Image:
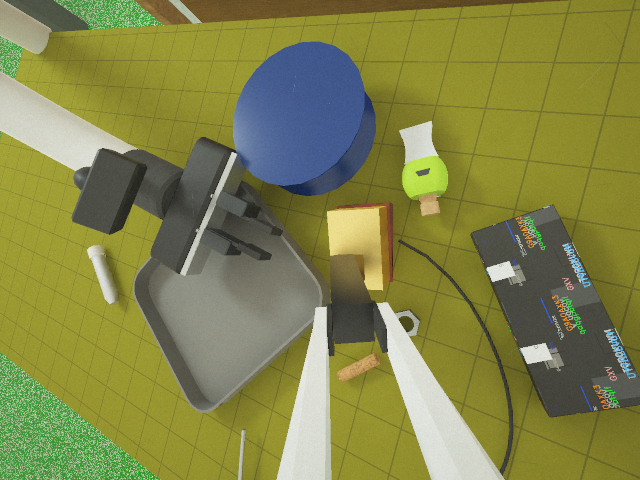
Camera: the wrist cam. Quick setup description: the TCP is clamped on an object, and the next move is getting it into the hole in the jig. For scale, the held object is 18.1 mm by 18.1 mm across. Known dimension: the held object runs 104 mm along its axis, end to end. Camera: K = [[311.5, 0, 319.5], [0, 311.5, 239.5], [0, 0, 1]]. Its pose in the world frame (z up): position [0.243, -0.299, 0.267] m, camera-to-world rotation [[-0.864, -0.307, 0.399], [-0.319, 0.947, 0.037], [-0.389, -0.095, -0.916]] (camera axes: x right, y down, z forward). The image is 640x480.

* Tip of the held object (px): (341,266)
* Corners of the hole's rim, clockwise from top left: (337,254), (363,254), (365,280), (339,279)
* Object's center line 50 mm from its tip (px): (345,286)
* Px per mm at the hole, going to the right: 1.2
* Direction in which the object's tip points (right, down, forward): [0.02, -0.16, 0.99]
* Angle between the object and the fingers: 0°
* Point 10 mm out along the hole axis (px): (347,270)
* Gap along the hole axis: 4.0 mm
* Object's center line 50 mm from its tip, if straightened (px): (316,285)

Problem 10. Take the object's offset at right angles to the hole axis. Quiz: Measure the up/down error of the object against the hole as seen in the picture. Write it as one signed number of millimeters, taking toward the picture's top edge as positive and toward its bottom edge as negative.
+1.3 mm

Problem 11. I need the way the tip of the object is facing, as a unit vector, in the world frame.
[0.43, -0.12, -0.90]

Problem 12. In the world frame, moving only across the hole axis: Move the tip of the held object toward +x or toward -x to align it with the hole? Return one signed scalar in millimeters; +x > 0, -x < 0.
-6.5

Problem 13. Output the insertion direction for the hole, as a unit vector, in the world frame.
[0.08, -0.24, -0.97]

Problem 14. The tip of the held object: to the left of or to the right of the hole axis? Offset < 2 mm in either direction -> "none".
Left

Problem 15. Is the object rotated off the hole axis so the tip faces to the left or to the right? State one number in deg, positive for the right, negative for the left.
-21

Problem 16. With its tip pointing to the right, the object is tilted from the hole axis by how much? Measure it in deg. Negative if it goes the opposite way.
-21
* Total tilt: 21°
